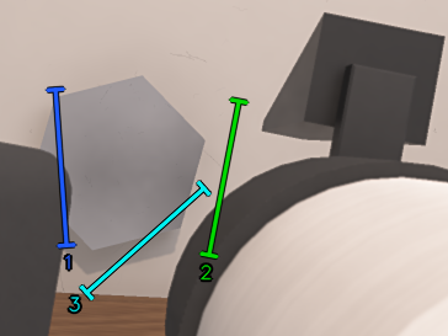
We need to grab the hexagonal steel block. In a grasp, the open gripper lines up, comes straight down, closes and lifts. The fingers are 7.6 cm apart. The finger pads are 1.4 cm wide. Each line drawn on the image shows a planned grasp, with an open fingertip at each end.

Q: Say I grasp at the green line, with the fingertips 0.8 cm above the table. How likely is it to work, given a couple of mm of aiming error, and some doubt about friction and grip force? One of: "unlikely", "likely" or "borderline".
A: unlikely
